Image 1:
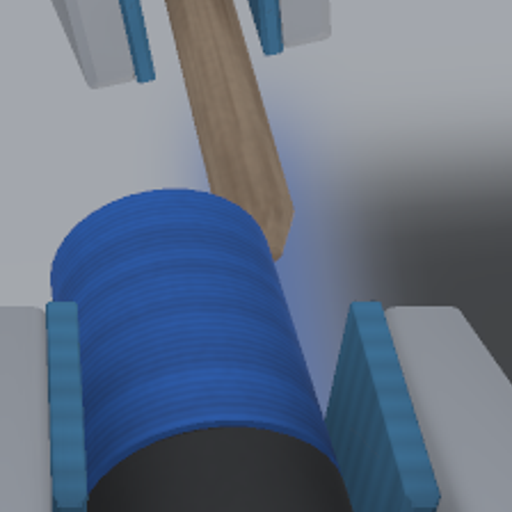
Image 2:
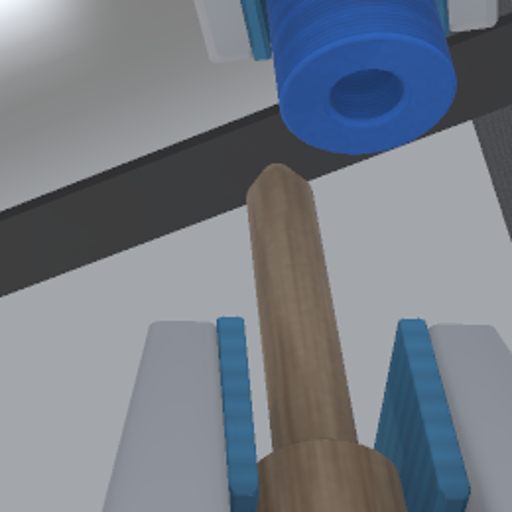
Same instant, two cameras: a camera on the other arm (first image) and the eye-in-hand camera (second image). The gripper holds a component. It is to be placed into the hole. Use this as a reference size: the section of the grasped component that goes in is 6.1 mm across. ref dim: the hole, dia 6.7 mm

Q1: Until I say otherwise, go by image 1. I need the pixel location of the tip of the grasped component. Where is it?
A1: (266, 255)
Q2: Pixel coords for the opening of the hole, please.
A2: (159, 268)
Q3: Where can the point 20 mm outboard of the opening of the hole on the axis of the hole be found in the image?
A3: (123, 105)
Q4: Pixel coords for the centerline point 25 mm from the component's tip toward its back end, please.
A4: (206, 29)
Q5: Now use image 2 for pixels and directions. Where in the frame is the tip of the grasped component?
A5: (276, 173)
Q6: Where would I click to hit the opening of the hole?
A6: (367, 99)
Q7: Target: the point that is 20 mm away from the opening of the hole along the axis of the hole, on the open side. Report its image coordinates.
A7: (403, 278)
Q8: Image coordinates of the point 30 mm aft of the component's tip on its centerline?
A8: (312, 430)
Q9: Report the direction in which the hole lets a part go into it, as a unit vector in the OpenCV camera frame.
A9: [0.01, -0.75, 0.66]
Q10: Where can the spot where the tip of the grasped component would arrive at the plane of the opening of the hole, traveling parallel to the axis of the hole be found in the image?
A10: (272, 139)
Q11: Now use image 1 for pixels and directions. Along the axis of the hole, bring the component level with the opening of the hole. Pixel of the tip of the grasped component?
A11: (278, 295)
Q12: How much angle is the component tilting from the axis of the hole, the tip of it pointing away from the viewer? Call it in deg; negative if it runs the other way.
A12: 12
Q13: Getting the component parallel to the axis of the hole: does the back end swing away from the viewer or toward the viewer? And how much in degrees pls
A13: away, 12°
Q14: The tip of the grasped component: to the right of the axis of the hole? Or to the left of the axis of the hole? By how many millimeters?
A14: right, 8.1 mm
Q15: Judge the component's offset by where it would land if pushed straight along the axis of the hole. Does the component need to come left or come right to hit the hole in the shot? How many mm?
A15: Left, 8.1 mm
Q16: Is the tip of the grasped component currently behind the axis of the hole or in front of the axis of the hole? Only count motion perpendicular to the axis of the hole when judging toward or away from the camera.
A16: behind
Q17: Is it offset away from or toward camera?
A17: Away
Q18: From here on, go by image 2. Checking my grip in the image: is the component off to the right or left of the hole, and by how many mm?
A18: Left, 9.3 mm
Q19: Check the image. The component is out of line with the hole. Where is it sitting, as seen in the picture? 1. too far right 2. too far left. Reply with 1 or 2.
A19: 2
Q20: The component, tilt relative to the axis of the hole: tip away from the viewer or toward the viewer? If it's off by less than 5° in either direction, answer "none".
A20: away
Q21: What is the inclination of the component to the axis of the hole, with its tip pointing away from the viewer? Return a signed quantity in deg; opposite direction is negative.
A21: 12
